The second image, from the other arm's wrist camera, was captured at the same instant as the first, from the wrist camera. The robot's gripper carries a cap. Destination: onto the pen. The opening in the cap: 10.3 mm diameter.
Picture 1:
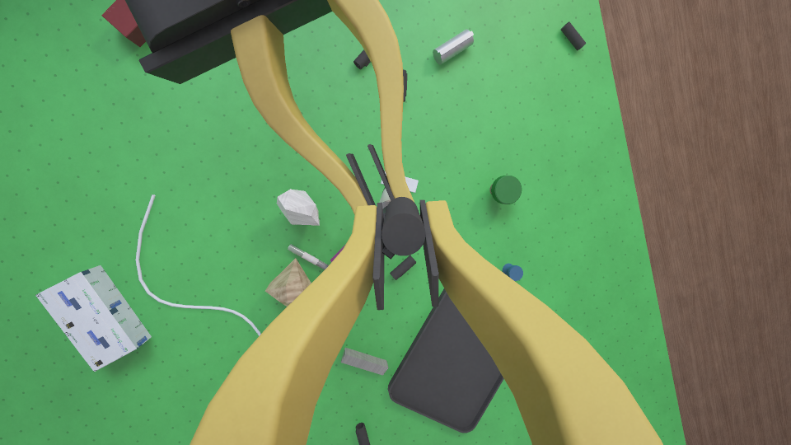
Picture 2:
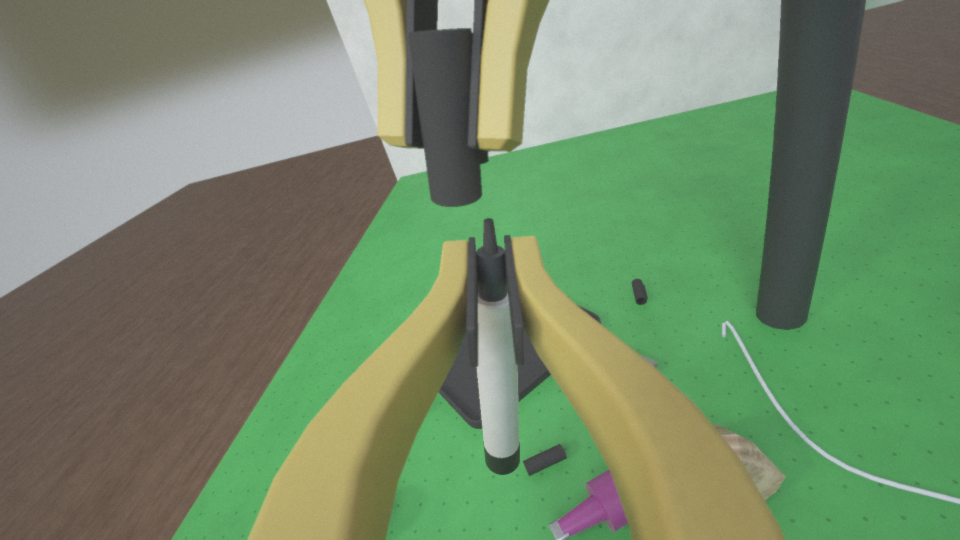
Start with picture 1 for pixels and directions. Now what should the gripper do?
Move the cap 5.5 mm to the left and 6.8 mm toward the bottom of the picture. Then push it straight on.
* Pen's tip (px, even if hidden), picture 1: (388, 224)
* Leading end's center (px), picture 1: (401, 212)
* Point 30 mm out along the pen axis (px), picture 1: (386, 243)
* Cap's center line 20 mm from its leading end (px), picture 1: (402, 223)
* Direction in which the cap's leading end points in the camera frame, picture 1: [0.00, -0.21, 0.98]
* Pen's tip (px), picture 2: (488, 220)
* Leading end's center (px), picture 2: (456, 197)
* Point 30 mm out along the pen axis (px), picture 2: (481, 102)
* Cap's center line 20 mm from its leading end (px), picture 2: (448, 113)
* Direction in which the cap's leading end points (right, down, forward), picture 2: [0.06, 0.85, 0.53]
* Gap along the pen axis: 8.9 mm
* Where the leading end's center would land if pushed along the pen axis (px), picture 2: (459, 228)
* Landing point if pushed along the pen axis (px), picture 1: (401, 209)
